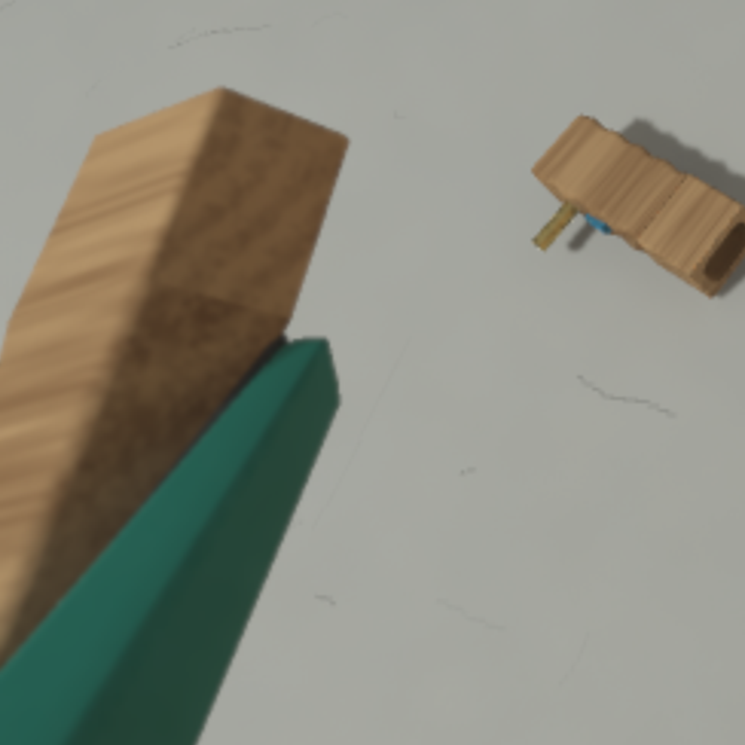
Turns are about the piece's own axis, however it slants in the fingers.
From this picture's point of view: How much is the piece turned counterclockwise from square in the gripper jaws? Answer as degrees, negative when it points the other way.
+28
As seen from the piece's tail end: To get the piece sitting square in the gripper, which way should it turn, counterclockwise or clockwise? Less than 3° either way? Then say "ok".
Clockwise
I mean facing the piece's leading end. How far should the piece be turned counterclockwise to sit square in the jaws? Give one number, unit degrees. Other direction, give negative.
+28
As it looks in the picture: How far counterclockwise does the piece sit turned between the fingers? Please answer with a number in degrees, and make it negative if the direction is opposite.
+28
